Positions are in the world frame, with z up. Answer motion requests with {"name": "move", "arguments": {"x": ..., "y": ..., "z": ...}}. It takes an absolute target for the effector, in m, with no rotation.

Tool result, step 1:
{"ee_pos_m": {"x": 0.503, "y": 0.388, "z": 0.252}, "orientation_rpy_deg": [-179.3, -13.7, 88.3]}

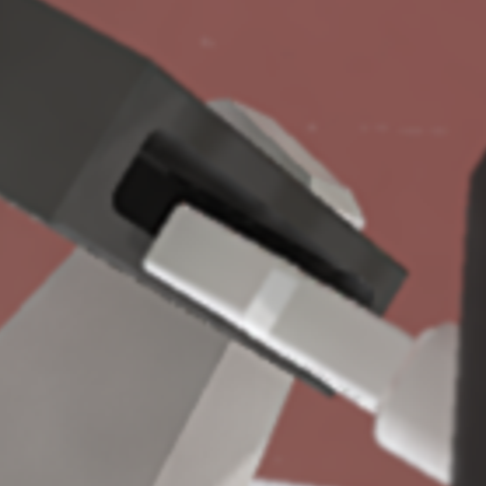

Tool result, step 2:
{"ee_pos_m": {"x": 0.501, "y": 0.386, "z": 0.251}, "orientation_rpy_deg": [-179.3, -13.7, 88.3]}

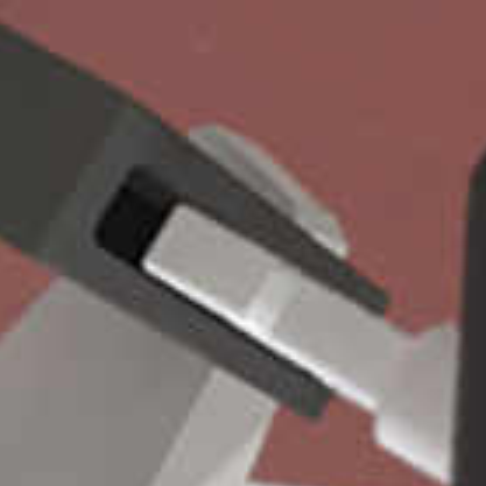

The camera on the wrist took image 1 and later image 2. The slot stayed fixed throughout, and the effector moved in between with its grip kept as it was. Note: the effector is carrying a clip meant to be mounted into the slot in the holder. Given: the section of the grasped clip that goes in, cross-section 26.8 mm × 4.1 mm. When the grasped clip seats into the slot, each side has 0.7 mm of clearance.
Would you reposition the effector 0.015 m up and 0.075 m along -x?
{"name": "move", "arguments": {"x": 0.426, "y": 0.386, "z": 0.266}}
